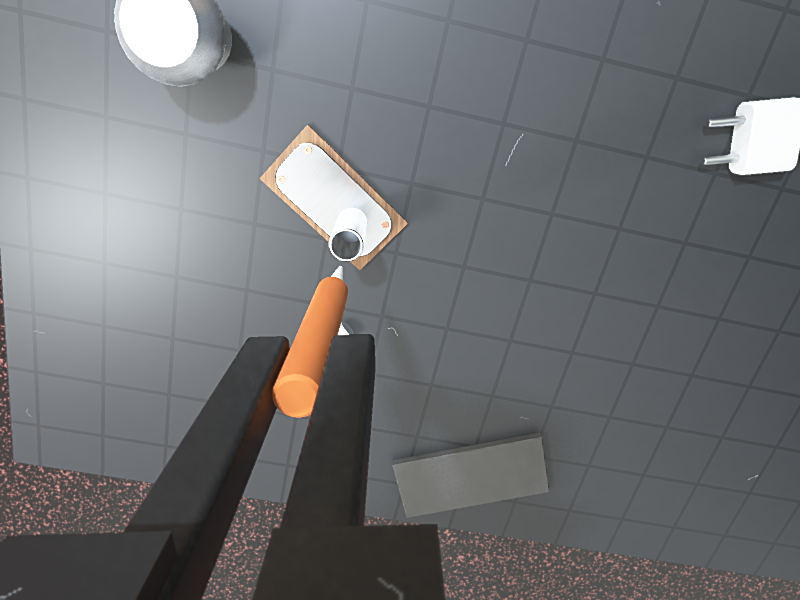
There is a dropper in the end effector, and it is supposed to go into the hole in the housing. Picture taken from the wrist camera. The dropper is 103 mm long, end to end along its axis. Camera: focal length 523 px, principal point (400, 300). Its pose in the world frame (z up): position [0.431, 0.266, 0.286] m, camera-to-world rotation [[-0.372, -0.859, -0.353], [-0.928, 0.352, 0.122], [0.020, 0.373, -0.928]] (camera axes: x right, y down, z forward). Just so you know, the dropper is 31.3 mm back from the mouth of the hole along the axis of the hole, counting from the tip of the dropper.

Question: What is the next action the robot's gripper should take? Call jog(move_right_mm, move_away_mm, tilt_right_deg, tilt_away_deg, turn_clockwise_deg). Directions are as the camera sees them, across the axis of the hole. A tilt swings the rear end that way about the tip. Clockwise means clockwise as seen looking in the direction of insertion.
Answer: jog(-0.3, -0.5, 1, 2, 0)

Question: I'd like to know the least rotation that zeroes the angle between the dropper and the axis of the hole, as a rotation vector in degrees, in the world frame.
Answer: [0, -2, 0]

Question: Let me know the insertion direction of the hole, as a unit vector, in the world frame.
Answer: [0.00, 0.00, -1.00]

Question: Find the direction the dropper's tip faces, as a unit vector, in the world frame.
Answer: [-0.03, 0.00, -1.00]
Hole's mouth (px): (346, 245)
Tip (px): (340, 267)
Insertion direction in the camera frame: [-0.02, -0.37, 0.93]
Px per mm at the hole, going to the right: 2.2
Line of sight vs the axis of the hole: 17°
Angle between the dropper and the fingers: 0°
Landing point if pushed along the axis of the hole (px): (346, 246)
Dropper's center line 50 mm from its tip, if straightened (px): (327, 316)
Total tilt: 2°
